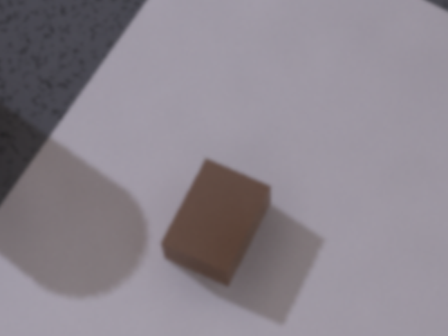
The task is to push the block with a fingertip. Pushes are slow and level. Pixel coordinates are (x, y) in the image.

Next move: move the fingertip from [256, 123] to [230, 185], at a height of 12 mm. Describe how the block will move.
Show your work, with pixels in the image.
In the image, it goes mostly down.
The center of mass is at [217, 222].
The push's line passes through the center of mass.
Pushing down, through the center of mass, slides it with almost no turn.
Answer: It slides along with almost no turn.
